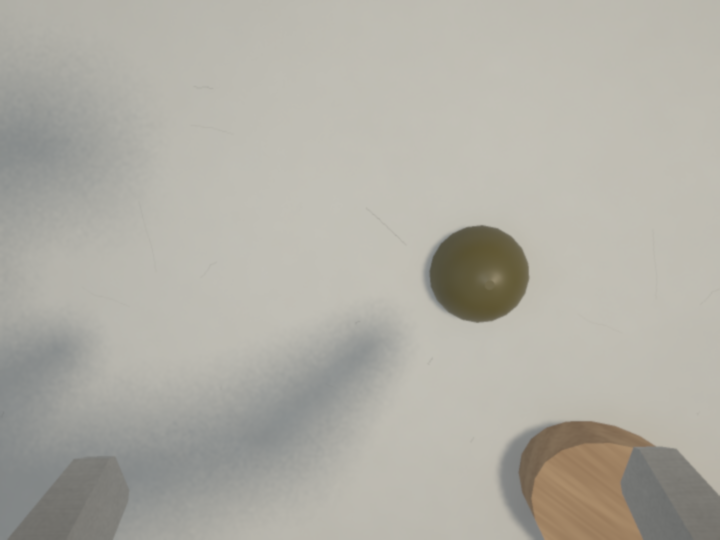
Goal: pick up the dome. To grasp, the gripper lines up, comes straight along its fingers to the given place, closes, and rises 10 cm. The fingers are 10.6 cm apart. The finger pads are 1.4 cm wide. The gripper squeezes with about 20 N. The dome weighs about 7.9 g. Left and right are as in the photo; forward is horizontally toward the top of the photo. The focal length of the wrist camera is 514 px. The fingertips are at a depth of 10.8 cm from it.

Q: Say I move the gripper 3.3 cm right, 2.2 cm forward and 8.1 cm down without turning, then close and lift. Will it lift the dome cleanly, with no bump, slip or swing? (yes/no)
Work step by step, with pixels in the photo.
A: Open fingertips: (312, 285) and (612, 279)
Their height above the table: 1.4 cm
Way in: clear.
The fingers overlap it by 0.6 cm from their tips.
They meet a corner or a slope.
That's too steep for friction to hold.
Answer: no

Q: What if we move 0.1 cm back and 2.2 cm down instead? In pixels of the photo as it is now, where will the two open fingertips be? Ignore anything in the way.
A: (162, 425) and (583, 417)

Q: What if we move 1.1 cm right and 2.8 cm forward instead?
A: (166, 349) and (699, 338)

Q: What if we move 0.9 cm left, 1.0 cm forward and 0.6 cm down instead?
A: (88, 414) and (573, 405)

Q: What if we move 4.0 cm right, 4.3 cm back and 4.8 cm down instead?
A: (330, 507) and (664, 502)
